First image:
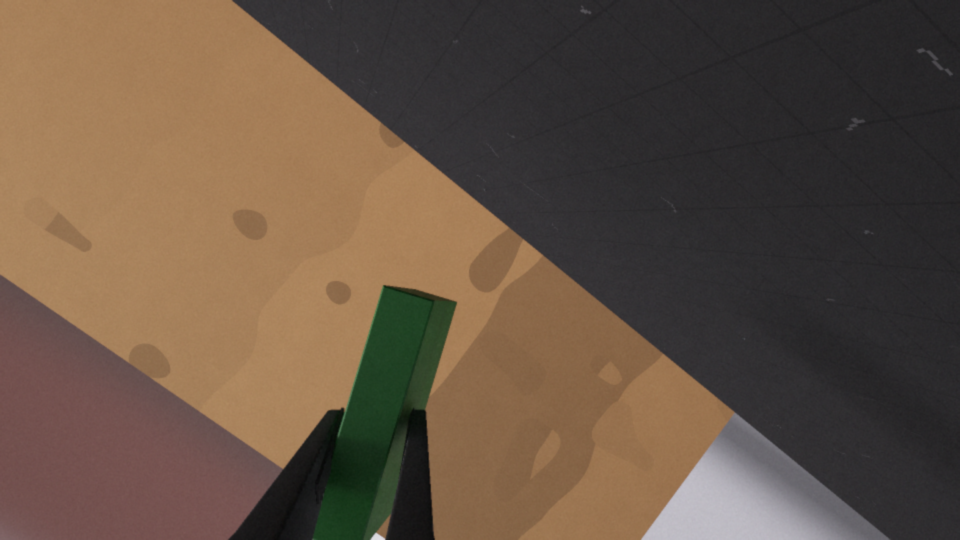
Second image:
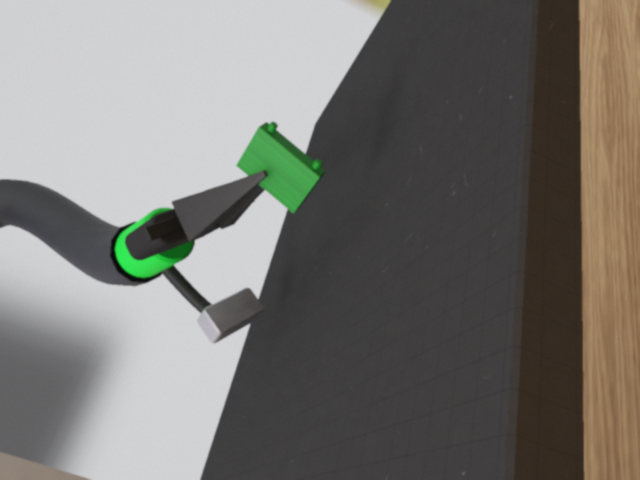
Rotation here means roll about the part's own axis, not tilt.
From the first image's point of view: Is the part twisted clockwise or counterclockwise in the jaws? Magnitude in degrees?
clockwise, 17 deg
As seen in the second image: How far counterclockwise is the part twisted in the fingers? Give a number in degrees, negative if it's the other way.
17
